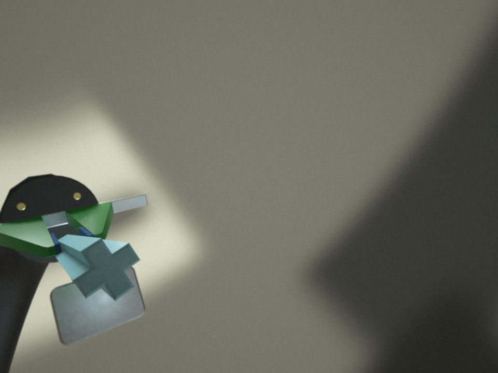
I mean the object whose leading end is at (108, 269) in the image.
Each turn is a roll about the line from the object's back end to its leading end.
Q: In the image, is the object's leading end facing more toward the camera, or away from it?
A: Toward

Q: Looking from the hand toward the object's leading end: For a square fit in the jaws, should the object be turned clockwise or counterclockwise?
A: Counterclockwise

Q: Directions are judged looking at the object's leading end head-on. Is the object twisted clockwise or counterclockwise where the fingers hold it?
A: Counterclockwise
